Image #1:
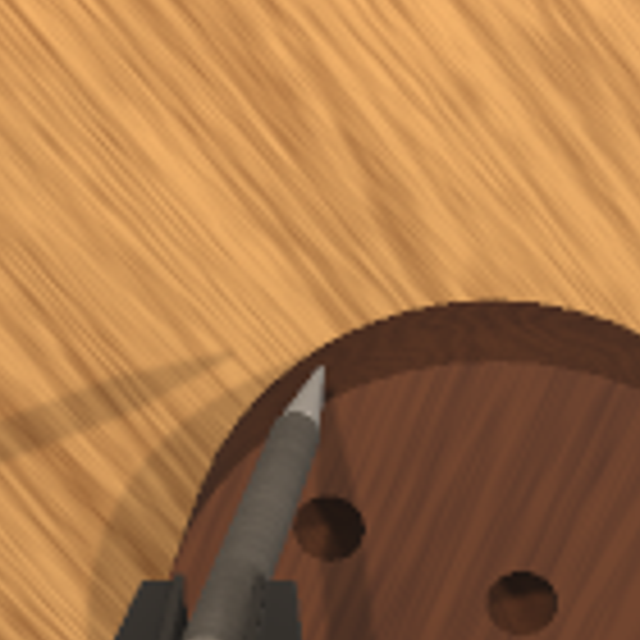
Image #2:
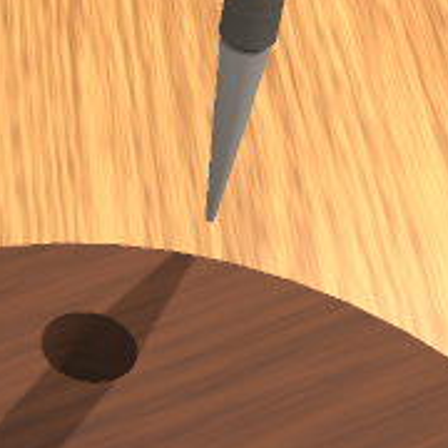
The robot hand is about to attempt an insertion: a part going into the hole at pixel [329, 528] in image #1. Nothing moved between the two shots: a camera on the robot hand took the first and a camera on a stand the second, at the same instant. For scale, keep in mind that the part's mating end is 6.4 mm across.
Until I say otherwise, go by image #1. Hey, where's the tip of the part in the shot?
x=320, y=370
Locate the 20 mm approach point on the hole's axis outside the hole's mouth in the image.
x=319, y=585
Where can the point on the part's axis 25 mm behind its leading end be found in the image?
x=299, y=424
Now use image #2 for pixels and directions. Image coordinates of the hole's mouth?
x=89, y=346
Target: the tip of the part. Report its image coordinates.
x=209, y=219
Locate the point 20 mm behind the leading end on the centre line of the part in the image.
x=234, y=96
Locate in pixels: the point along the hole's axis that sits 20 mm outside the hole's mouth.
x=111, y=227
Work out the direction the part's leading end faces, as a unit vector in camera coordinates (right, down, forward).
[-0.04, 0.80, 0.60]
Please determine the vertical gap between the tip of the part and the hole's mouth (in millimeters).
1.6
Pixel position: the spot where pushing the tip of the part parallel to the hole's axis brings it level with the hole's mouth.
x=207, y=228
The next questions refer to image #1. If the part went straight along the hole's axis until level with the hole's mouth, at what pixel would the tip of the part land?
x=321, y=366
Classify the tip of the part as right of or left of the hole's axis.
left
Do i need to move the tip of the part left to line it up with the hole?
no
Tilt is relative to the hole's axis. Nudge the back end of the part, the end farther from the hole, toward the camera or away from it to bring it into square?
Away from it
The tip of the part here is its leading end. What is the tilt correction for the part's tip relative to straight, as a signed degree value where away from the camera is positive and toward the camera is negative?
-2°
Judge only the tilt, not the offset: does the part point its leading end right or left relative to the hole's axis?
right
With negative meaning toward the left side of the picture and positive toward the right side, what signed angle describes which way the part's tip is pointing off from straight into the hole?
+3°
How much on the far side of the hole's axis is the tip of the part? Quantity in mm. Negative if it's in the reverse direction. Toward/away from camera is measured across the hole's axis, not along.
-27.7
